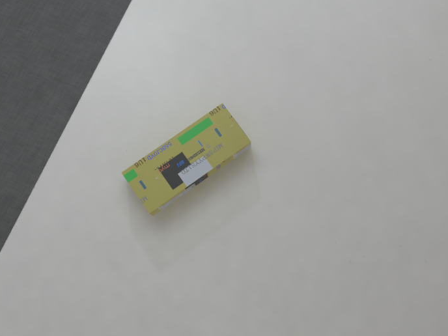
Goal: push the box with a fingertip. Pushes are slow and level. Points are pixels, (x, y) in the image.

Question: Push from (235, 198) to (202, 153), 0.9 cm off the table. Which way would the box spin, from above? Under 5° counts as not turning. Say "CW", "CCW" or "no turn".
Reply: CCW
